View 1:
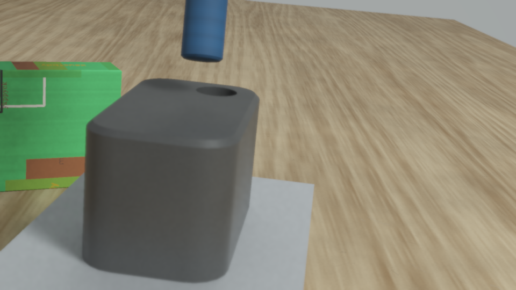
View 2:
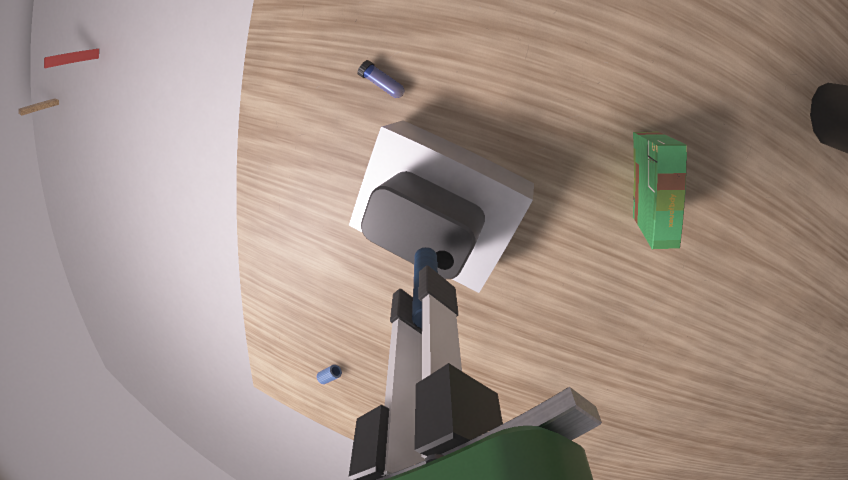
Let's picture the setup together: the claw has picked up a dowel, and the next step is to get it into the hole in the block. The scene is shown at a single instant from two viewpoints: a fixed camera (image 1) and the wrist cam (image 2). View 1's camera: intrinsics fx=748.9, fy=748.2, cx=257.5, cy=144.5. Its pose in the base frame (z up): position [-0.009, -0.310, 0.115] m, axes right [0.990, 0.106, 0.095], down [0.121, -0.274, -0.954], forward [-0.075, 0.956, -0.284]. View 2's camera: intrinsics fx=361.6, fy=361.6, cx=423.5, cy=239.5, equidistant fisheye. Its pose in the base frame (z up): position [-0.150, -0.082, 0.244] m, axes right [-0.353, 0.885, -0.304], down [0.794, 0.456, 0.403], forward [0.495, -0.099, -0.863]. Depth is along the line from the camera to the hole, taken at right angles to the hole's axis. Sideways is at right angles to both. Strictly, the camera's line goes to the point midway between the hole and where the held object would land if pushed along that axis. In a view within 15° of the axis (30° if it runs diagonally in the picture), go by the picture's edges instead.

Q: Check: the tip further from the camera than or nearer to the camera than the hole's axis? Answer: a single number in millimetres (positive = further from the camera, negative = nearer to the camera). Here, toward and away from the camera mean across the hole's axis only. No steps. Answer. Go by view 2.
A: -2.9
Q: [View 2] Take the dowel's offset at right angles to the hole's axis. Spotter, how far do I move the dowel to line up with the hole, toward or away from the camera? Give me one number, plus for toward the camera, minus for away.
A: -2.9 mm
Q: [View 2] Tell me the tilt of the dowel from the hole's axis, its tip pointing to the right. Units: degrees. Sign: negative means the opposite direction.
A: -17.8
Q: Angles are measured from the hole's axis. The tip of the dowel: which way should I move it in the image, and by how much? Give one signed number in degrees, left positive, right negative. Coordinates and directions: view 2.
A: -17.8°
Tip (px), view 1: [201, 59]
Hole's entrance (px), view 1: [216, 91]
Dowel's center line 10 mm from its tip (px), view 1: [204, 25]
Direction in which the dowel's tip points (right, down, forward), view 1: [-0.08, 1.00, -0.03]
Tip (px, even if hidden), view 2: [425, 256]
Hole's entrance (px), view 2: [443, 260]
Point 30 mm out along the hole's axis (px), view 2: [428, 286]
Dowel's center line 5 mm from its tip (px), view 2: [425, 261]
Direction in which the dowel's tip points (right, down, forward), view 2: [0.00, -0.49, 0.87]
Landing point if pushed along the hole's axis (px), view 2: [431, 247]
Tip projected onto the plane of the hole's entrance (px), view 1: [198, 96]
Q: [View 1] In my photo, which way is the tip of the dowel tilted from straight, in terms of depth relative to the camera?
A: Toward the camera
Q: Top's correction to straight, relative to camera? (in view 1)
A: 18.3° toward the camera.
